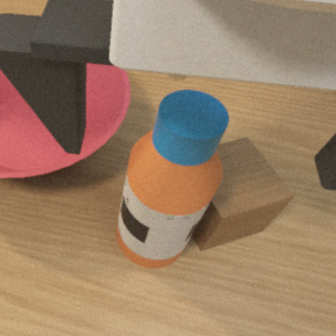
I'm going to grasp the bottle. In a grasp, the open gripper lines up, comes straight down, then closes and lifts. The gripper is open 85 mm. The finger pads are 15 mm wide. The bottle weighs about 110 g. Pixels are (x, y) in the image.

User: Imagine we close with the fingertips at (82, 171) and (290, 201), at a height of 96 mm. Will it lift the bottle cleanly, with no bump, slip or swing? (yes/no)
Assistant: no
